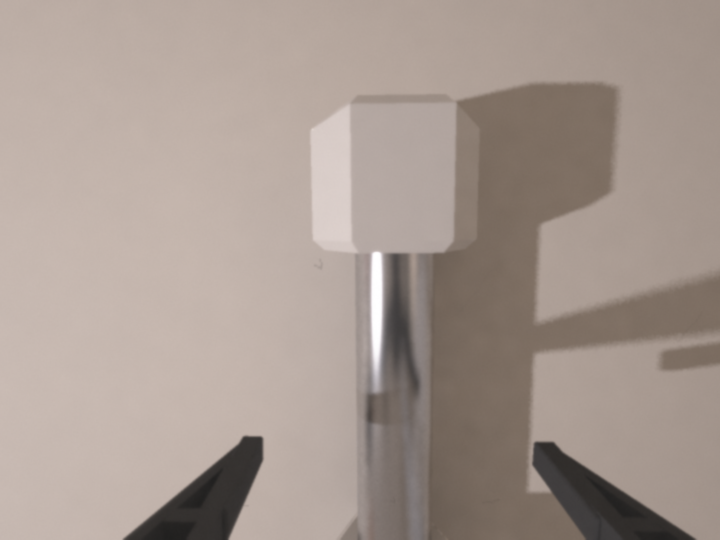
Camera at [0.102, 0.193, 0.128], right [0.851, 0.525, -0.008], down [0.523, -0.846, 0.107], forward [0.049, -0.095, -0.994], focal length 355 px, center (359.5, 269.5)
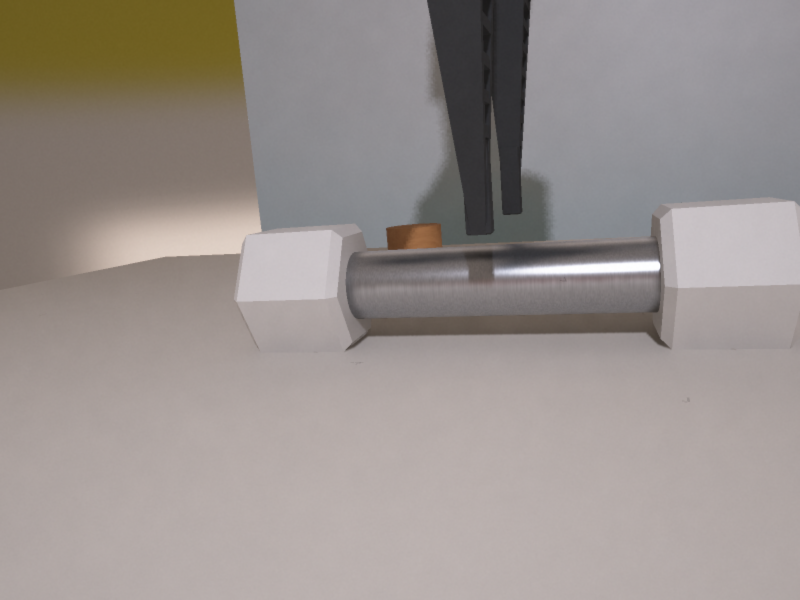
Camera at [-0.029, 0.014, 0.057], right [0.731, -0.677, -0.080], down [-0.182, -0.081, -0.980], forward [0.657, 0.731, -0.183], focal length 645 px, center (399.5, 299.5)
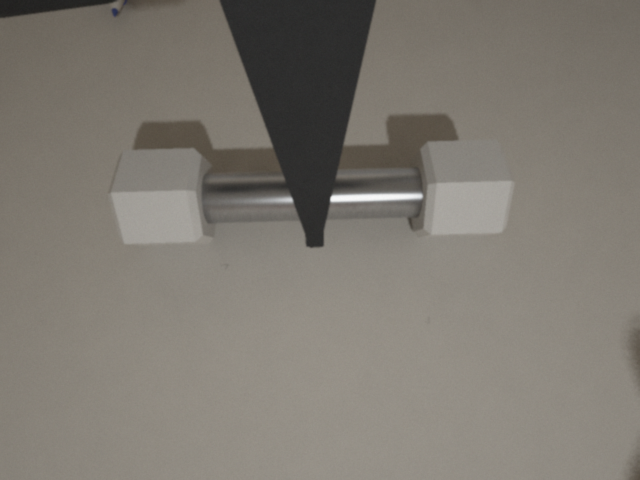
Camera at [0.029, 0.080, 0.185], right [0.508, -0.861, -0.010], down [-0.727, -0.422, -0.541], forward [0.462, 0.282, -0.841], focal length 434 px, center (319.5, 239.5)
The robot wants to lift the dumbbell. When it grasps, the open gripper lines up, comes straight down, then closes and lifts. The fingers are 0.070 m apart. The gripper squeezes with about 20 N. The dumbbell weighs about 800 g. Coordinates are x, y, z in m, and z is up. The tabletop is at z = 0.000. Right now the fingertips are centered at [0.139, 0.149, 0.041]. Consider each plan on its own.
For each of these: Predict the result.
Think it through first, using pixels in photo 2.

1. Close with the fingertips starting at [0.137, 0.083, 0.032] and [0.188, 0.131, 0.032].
Open fingertips: [701, 255] and [625, 232]
Their height above the table: 0.032 m
Way in: clear.
The fingers overlap it by 0.010 m from their tips.
They meet a corner or a slope.
That's too steep for friction to hold.
Answer: It slips out of the fingers as they lift.

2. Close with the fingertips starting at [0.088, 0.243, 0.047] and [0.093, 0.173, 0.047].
Open fingertips: [221, 222] and [344, 218]
Their height above the table: 0.047 m
Way in: clear.
Between the pads: nothing. They close 0.004 m short of it.
Answer: The fingers miss it, and close on air.

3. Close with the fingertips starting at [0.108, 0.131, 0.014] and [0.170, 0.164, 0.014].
Open fingertips: [486, 328] and [523, 284]
Their height above the table: 0.014 m
Way in: clear.
The fingers overlap it by 0.020 m from their tips.
Width at the pads: 0.023 m
Once gripped, the pads press on it head-on.
Weight: about 800 g
Center of mass: [497, 280], 0.003 m horizontally from the middle of where it's gripped
The pads can hold that.
Answer: It's held firmly, and lifts cleanly.

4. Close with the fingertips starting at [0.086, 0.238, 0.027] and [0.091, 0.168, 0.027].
Open fingertips: [228, 274] and [354, 283]
Their height above the table: 0.027 m
Way in: clear.
The fingers overlap it by 0.015 m from their tips.
They meet a corner or a slope.
That's too steep for friction to hold.
Answer: It slips out as the fingers close.

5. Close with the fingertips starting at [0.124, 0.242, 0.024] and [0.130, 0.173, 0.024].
Open fingertips: [305, 265] and [431, 271]
Their height above the table: 0.024 m
Way in: a finger hits the dumbbell at [428, 250].
Answer: A finger hits the dumbbell on the way in.

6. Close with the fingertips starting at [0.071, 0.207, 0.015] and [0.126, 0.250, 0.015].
Open fingertips: [237, 322] and [301, 286]
Their height above the table: 0.015 m
Way in: clear.
The fingers overlap it by 0.028 m from their tips.
They meet a corner or a slope.
That's too steep for friction to hold.
Answer: It slips out as the fingers close.
